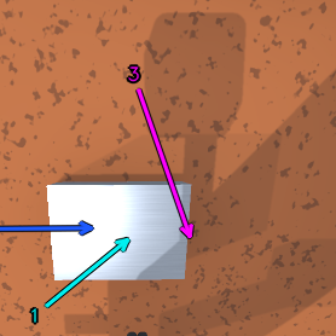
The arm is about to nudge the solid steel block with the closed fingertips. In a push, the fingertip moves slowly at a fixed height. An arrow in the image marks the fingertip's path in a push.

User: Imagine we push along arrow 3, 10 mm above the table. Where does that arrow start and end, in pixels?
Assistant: From (138, 90) to (189, 236)

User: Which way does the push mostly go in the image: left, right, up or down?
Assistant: down

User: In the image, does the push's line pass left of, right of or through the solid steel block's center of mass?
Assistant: Right of it

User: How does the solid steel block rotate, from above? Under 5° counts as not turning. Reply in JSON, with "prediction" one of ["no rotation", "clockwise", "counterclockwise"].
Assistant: {"prediction": "clockwise"}
